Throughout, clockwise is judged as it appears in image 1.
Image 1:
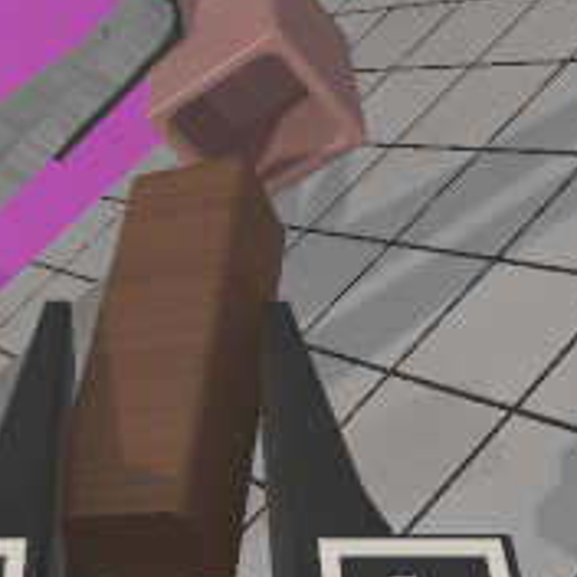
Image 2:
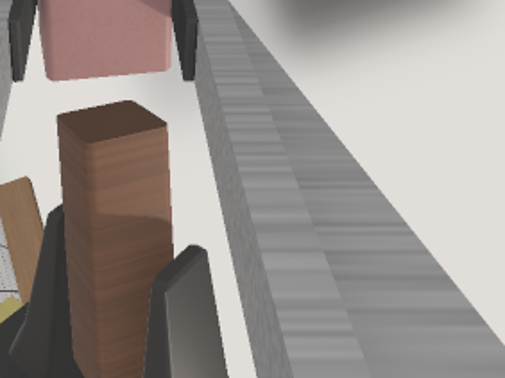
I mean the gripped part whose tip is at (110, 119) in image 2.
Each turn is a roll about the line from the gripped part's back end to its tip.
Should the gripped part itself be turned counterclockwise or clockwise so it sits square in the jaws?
Clockwise
